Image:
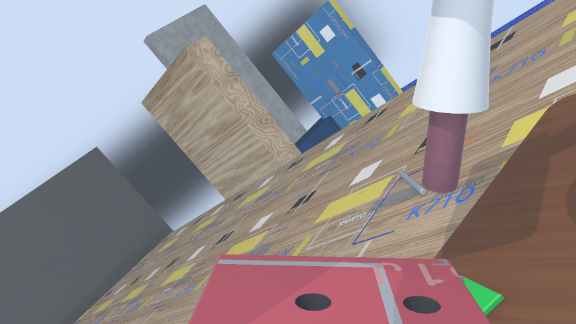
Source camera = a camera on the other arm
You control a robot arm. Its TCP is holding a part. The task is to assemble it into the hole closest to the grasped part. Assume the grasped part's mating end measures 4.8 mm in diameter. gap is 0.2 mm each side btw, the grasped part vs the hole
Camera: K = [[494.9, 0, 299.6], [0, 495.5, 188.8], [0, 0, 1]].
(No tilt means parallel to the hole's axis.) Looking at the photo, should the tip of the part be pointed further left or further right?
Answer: It should be pointed further right.

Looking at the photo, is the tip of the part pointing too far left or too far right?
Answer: It's pointing too far left.

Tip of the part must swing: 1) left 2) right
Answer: 2

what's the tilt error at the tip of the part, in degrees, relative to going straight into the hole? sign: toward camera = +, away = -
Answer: -8.4°

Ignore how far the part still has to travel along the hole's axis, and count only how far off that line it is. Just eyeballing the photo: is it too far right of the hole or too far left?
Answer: It's too far right.

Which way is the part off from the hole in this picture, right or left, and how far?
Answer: Right, 0.9 mm

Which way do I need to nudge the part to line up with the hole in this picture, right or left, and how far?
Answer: Left, 0.9 mm

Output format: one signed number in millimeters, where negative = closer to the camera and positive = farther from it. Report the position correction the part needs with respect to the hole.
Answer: -2.8

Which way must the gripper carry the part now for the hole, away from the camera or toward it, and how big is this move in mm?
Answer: Toward the camera, 2.8 mm.

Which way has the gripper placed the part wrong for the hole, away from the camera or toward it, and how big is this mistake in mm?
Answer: Away from the camera, 2.8 mm.
